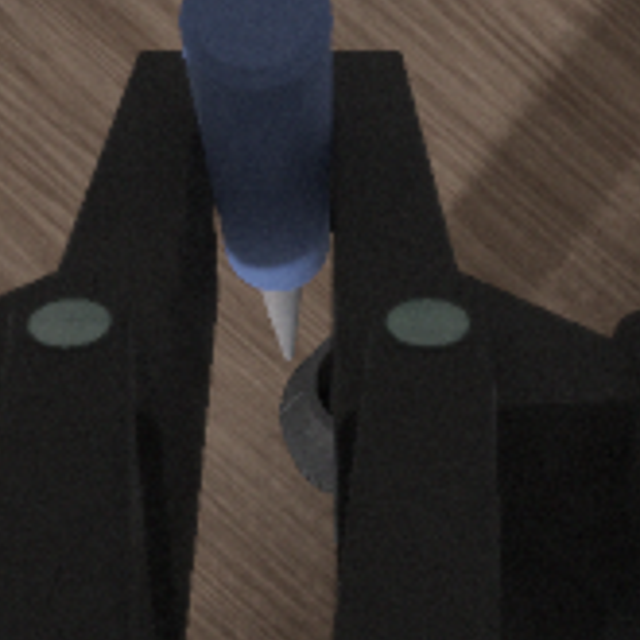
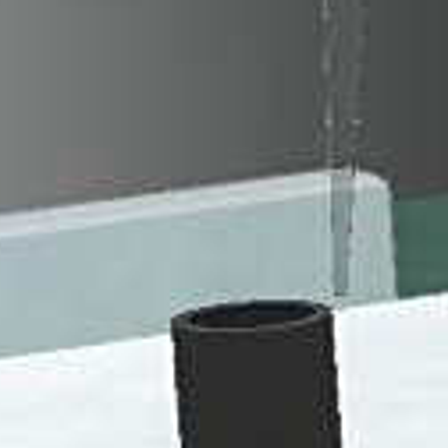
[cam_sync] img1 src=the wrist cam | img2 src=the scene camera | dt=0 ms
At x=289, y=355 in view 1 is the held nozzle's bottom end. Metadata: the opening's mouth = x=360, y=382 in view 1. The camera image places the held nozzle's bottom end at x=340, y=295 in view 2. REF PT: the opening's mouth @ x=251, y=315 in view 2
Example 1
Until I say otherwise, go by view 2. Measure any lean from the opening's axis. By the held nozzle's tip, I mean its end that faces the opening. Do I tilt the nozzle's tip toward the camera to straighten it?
Yes.
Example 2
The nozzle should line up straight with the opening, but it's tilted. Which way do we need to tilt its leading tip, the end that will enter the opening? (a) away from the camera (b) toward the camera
b
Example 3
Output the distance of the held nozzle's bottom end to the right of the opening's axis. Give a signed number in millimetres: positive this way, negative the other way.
7.6
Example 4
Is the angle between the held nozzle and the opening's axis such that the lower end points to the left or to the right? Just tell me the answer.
left
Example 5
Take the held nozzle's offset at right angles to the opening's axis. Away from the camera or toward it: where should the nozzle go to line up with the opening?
Toward it
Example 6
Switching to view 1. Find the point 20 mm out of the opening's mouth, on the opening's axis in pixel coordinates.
x=364, y=365
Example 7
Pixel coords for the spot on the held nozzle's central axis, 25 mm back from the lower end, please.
x=284, y=306
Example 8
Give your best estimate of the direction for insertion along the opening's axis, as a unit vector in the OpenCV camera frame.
[0.00, 0.30, 0.96]
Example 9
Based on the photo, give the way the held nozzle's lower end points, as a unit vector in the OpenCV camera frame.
[0.00, 0.39, 0.92]
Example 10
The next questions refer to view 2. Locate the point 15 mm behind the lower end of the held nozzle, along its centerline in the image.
x=343, y=124
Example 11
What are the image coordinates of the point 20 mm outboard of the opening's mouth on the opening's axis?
x=234, y=83
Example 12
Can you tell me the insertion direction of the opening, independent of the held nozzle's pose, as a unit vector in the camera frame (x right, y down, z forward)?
[0.08, 0.99, 0.15]
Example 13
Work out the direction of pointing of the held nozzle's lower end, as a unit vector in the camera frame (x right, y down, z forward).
[-0.01, 0.98, 0.21]
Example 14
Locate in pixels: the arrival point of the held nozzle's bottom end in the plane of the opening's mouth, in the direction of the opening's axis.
x=340, y=297
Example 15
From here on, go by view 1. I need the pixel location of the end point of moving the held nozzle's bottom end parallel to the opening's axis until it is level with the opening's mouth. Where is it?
x=289, y=356
